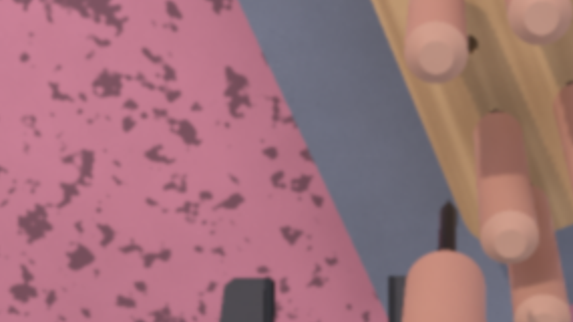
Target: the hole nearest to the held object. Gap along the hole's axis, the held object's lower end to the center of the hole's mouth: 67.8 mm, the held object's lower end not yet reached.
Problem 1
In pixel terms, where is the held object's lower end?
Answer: (448, 201)

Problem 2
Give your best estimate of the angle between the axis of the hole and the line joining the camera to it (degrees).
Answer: 17°

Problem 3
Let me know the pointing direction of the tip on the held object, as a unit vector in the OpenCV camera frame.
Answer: [0.02, -0.48, 0.88]

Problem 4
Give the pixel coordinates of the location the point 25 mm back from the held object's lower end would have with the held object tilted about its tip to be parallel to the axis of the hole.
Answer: (450, 300)

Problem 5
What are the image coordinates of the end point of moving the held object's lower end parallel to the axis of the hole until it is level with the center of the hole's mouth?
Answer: (447, 41)

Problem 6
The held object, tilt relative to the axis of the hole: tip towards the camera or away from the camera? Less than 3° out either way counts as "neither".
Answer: neither

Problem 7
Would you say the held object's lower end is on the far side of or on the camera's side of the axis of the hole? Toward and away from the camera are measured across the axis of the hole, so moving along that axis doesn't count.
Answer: Camera's side

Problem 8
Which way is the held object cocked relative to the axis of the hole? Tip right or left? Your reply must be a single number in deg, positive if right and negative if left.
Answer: 1

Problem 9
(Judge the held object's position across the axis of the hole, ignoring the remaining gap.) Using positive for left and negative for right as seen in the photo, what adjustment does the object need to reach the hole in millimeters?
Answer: -3.6 mm

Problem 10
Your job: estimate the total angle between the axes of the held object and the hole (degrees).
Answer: 1°
